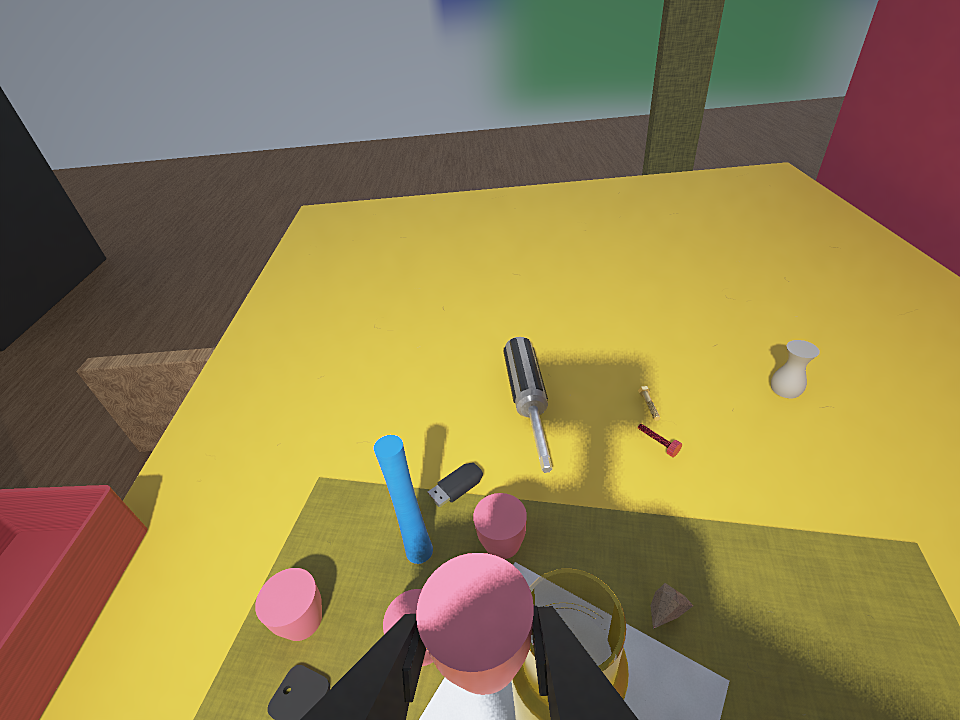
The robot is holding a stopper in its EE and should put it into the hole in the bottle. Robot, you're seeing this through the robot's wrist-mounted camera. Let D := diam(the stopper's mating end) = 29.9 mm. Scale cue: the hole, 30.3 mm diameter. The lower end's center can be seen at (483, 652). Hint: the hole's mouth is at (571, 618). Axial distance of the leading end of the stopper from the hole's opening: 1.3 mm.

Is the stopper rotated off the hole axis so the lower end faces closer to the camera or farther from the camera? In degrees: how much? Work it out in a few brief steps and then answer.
If it were straight, the stopper would be seen about 20° from end-on
It's seen about 22° from end-on
Its back end leans 22 - 20 = 2° farther from the camera, so its lower end points closer to the camera
So: 2 degrees closer

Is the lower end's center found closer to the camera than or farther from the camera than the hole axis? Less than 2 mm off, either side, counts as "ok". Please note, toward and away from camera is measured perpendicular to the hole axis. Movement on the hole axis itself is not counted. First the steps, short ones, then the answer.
Lower end at (483, 652), hole at (571, 618)
Gap along the axis ≈ 1.3 mm
Pushed straight in, it lands at (484, 654)
Its miss has a component of 36.4 px closer to the camera
Scale that way ≈ 3.38 px/mm
Offset = 36.4 / 3.38 = 10.8 mm
So: closer

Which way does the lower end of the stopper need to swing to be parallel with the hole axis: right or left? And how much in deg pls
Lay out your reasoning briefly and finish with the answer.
Lower end at (483, 652)
20 mm back along its center line: (477, 623)
If it were straight, that would be at (478, 624)
The difference has a component of 0.7 px left
At about 3.53 px/mm, that's 0.7 / 3.53 = 0.2 mm
Its back end leans asin(0.2 / 20) = 1° that way, so its lower end points right
So: 1 degree left

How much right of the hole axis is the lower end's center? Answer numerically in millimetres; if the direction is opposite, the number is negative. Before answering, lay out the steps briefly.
Lower end at (483, 652), hole at (571, 618)
Gap along the axis ≈ 1.3 mm
Pushed straight in, it lands at (484, 654)
Its miss has a component of 89.3 px left
Scale that way ≈ 3.19 px/mm
Offset = 89.3 / 3.19 = 28.0 mm
So: -28.0
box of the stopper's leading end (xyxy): [447, 615, 520, 694]
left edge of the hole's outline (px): (524, 618)
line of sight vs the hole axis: 23 degrees
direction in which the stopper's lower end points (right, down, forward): [0.09, 0.78, 0.62]
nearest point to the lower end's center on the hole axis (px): (572, 616)
